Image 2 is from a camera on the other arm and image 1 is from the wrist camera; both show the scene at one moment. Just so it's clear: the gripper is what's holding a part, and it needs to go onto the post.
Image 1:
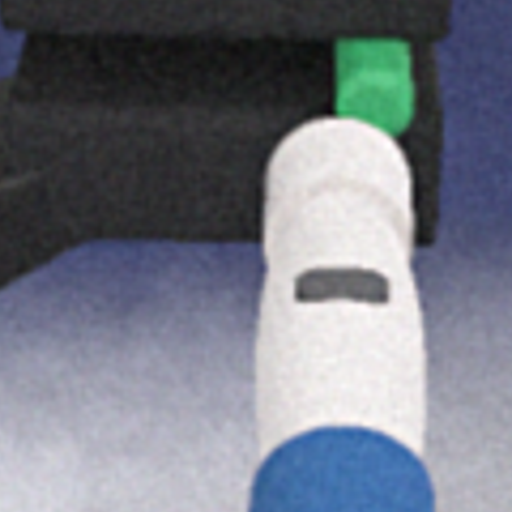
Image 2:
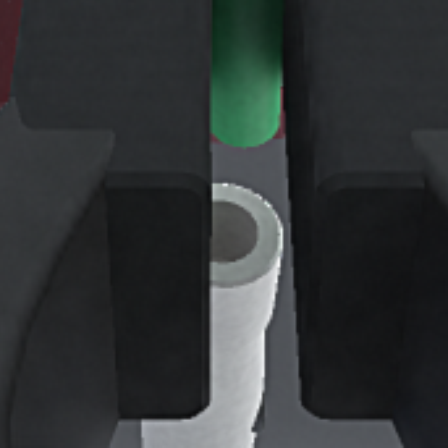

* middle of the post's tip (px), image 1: (374, 111)
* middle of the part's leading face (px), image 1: (337, 183)
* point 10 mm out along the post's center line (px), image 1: (377, 172)
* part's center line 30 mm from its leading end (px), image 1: (341, 442)
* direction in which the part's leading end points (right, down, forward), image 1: [0.00, -0.66, 0.75]
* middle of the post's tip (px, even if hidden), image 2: (243, 126)
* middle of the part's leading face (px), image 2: (221, 231)
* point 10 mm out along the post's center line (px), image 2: (240, 217)
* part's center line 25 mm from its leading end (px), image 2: (199, 420)
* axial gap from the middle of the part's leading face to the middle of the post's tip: 8.4 mm
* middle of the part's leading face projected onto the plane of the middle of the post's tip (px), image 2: (222, 154)
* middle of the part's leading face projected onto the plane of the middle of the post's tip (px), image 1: (336, 131)
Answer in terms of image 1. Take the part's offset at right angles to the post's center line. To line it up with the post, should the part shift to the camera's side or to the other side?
the camera's side
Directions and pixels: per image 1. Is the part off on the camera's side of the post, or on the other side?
the other side
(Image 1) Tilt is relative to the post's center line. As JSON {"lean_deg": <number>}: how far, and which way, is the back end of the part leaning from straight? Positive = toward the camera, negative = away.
{"lean_deg": -4}
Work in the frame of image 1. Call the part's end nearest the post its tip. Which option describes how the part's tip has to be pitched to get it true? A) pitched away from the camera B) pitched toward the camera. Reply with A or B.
A
